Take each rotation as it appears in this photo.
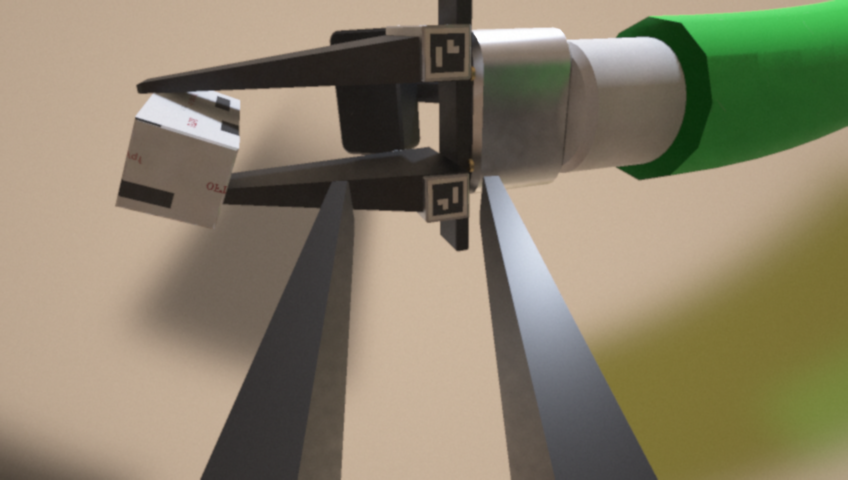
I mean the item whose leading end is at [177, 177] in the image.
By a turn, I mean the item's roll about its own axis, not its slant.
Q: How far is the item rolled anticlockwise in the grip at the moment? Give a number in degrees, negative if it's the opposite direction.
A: -24

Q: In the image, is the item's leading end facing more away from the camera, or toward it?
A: Toward
